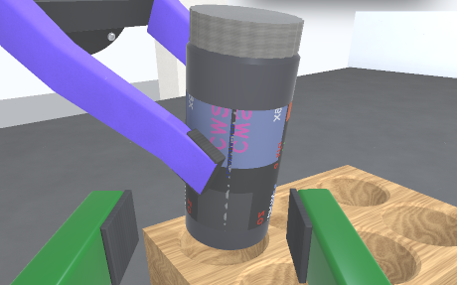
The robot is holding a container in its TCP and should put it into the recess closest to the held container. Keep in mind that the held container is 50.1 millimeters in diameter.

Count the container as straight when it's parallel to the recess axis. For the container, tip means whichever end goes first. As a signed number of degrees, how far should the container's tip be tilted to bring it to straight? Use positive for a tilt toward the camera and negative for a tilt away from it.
+7°
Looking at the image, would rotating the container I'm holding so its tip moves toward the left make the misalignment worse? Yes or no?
Yes
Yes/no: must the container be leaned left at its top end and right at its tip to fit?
yes
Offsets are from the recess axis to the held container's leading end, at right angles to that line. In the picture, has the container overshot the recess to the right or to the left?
It has overshot to the right.
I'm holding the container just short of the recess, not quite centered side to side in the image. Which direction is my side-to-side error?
Rightward.
